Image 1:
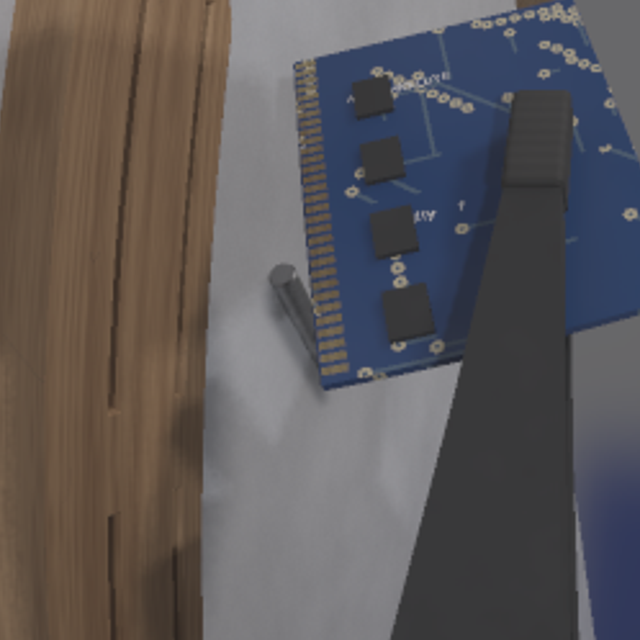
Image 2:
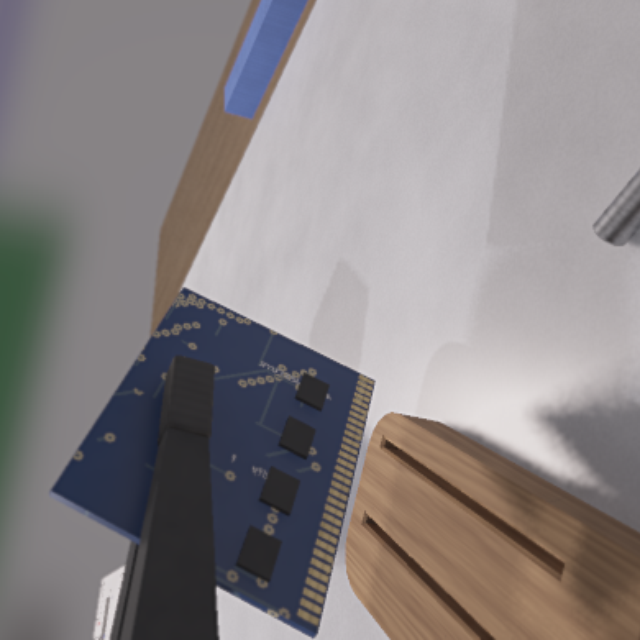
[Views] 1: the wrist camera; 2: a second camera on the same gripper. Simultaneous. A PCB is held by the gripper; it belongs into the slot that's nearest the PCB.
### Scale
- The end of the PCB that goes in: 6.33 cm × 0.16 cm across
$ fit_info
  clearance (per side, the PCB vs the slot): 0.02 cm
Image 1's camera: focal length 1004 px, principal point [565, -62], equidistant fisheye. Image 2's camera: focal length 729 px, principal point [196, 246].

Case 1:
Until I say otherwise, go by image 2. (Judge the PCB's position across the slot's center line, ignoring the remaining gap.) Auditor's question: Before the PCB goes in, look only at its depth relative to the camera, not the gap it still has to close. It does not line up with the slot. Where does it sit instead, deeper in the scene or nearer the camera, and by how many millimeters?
Deeper in the scene, 1.8 mm
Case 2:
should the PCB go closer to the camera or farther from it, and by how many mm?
closer to the camera, 1.8 mm
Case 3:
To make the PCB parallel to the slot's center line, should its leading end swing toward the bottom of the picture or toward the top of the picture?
up
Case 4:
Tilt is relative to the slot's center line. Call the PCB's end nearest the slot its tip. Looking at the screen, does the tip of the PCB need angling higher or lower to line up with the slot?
Higher
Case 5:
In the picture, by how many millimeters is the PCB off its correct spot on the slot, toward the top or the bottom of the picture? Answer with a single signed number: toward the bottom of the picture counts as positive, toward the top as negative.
+2.6 mm
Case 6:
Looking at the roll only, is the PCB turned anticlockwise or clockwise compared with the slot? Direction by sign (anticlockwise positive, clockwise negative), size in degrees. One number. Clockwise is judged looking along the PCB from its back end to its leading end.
-37.1
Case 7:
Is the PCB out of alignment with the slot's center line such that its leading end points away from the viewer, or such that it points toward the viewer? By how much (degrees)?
toward, 14.1°
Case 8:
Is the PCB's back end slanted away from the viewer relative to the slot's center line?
yes
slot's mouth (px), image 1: [191, 198]
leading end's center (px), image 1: [304, 206]
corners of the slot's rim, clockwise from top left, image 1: [207, 6], [213, 9], [183, 388], [176, 389]
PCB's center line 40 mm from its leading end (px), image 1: [563, 144]
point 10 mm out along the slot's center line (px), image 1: [245, 205]
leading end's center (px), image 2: [350, 487]
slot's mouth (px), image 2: [452, 492]
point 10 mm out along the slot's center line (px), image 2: [407, 484]
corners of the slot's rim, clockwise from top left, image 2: [384, 439], [558, 560], [555, 573], [382, 447]
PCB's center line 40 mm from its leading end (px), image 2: [168, 395]
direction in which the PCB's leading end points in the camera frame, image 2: [0.89, 0.43, -0.11]
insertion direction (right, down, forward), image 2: [0.95, 0.23, 0.20]
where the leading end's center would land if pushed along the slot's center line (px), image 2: [446, 504]
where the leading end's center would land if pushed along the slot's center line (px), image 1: [182, 192]
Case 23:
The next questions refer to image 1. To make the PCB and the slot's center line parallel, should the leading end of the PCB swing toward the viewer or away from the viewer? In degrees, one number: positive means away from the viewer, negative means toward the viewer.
12.4
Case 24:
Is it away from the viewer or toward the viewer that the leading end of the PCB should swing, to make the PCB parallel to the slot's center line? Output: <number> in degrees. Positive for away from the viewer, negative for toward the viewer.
12.4
